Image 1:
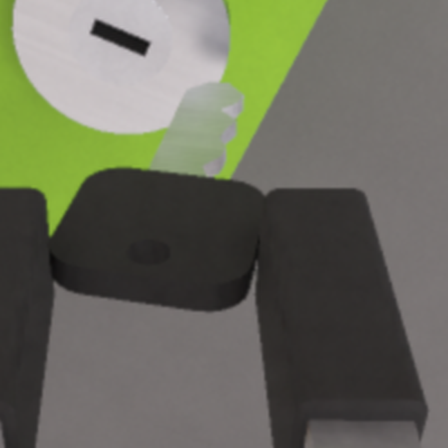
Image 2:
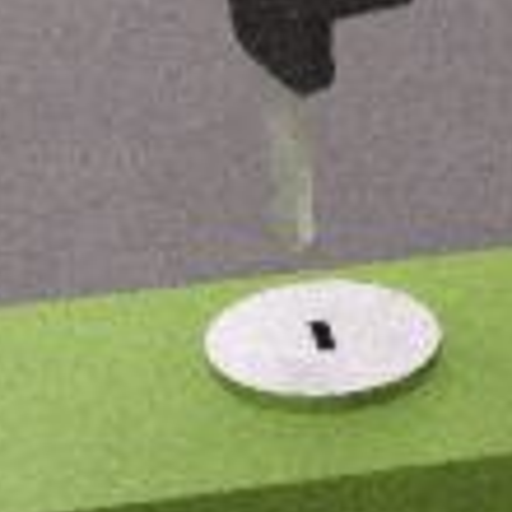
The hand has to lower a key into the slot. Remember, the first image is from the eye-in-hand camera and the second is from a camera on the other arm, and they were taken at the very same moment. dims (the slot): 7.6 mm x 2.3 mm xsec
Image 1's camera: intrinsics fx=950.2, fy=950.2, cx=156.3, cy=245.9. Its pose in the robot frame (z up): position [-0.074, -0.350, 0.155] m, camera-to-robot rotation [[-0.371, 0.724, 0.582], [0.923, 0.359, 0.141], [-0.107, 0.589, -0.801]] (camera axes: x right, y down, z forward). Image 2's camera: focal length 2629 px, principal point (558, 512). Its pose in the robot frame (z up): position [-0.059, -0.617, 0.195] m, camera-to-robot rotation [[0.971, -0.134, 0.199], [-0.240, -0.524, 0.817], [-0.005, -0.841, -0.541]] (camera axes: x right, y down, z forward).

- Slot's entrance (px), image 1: (120, 37)
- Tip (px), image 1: (219, 89)
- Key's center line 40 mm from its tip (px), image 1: (145, 272)
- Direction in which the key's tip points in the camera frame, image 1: [0.22, -0.54, 0.82]
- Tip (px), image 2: (292, 247)
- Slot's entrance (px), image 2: (322, 336)
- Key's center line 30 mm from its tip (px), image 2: (280, 27)
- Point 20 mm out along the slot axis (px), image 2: (313, 181)
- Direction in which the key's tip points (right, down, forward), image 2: [-0.02, 0.77, 0.64]
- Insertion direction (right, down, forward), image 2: [0.01, 0.84, 0.54]
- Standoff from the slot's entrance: 5.2 mm
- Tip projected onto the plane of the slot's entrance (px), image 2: (294, 285)
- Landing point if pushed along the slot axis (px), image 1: (222, 70)
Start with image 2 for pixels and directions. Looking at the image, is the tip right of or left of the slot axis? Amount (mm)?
Left, 3.0 mm
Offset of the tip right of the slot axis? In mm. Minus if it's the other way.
-3.0
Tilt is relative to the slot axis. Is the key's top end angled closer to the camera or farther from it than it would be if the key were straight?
It's angled closer to the camera.
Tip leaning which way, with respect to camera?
Away from the camera.
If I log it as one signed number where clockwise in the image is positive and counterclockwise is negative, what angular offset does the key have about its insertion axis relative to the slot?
-22°
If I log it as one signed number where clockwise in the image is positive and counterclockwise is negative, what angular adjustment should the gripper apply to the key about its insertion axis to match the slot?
22°
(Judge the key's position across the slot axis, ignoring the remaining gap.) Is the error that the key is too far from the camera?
Yes
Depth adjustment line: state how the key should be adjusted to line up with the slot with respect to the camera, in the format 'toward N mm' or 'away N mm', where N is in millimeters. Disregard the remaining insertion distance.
toward 13.2 mm
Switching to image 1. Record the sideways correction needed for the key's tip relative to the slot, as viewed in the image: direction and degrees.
Left, 7°
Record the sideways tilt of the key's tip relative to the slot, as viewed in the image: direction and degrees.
Right, 7°
